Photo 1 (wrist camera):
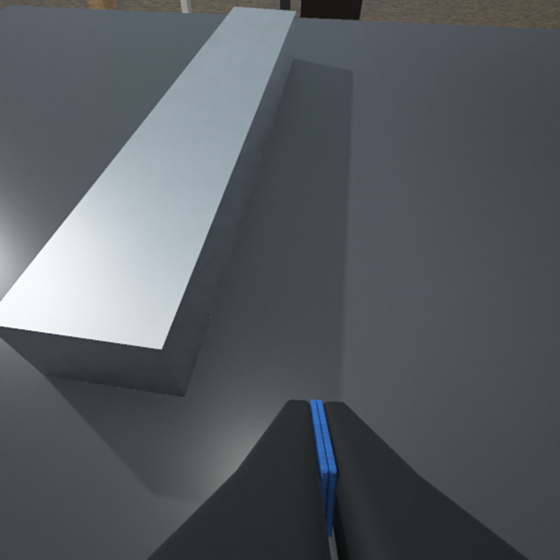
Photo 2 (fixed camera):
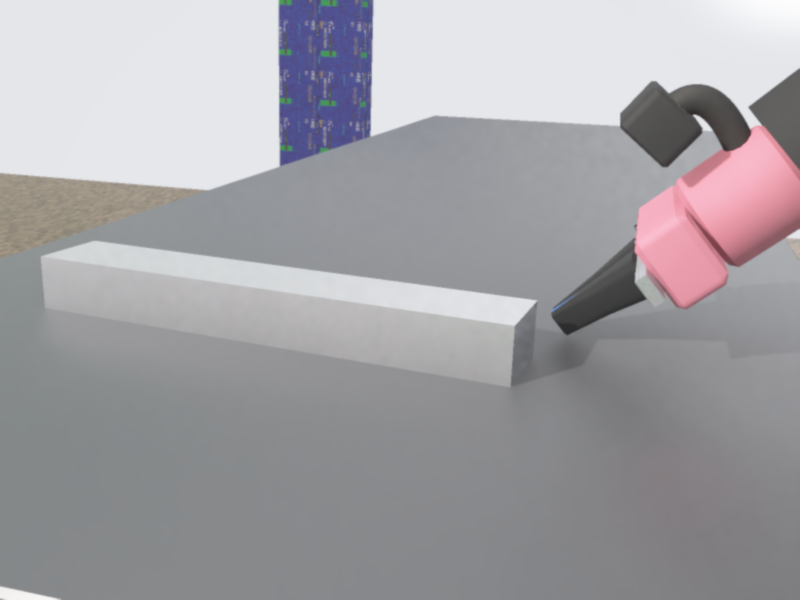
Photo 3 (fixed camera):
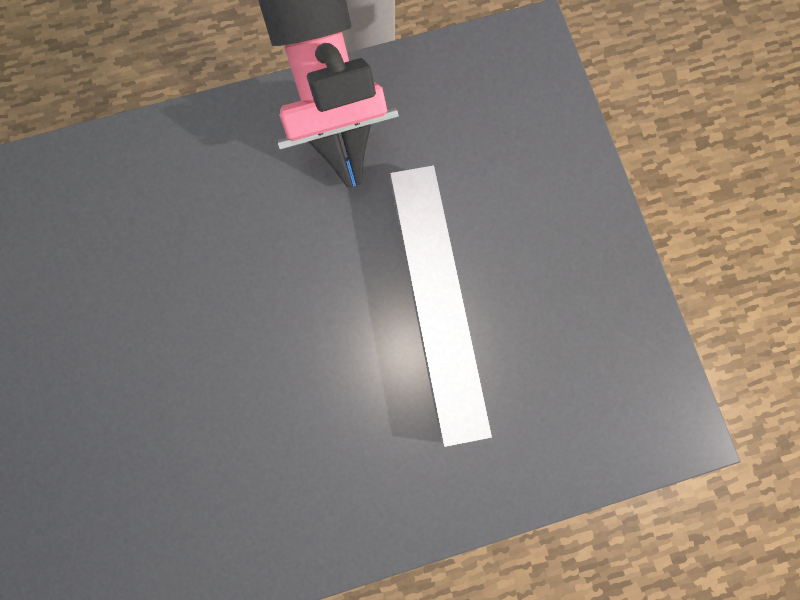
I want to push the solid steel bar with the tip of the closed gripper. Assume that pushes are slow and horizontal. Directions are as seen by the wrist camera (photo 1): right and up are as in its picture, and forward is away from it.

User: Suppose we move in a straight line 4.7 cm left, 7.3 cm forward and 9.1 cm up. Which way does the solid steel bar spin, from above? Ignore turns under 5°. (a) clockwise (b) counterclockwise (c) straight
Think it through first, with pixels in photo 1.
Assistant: The push goes from (314, 424) to (194, 158).
In photo 1, it goes mostly up.
The center of mass is at (219, 121). Projected to the push's height, it's at (221, 133).
The push's line passes left of the center of mass.
Pushing up, left of the center of mass, turns it clockwise.
Answer: a
